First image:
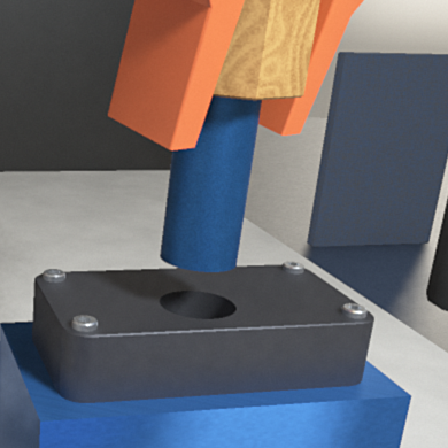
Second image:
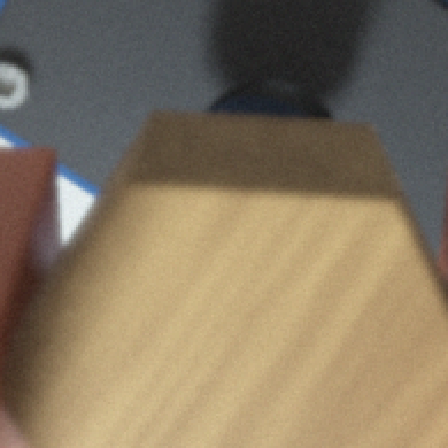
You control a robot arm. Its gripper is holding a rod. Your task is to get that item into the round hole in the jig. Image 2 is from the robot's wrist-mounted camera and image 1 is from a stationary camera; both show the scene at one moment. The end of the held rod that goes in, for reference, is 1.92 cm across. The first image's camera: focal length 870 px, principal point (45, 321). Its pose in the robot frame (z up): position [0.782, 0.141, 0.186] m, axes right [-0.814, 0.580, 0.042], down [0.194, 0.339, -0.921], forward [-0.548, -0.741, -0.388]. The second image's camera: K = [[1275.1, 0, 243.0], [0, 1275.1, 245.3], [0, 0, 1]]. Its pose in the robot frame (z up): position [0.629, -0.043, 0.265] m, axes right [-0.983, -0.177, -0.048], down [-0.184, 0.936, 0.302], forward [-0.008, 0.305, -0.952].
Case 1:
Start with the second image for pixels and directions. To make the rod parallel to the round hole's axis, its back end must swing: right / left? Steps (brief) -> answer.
Leading end at (253, 175)
50 mm back along its center line: (249, 326)
If it were straight, that would be at (228, 325)
The difference has a component of 21.3 px right
At about 12.06 px/mm, that's 21.3 / 12.06 = 1.8 mm
Its back end leans asin(1.8 / 50) = 2° that way, so its leading end points left
=> left
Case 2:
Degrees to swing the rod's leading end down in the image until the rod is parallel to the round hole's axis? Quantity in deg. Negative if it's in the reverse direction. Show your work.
Leading end at (253, 175)
50 mm back along its center line: (249, 326)
If it were straight, that would be at (228, 325)
The difference has a component of 1.5 px down in the image
At about 11.28 px/mm, that's 1.5 / 11.28 = 0.1 mm
Its back end leans asin(0.1 / 50) = 0° that way
=> 0
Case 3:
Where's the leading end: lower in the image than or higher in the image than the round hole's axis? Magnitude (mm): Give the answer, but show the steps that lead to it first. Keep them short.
Leading end at (253, 175), round hole at (267, 155)
Gap along the axis ≈ 12.2 mm
Pushed straight in, it lands at (256, 151)
Its miss has a component of 4.1 px up in the image
Scale that way ≈ 7.54 px/mm
Offset = 4.1 / 7.54 = 0.5 mm
=> higher, 0.5 mm
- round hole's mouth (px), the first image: (197, 304)
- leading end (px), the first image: (197, 260)
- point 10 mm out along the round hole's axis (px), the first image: (201, 267)
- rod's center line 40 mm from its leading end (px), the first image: (220, 97)
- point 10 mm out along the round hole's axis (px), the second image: (264, 175)
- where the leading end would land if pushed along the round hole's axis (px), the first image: (192, 305)
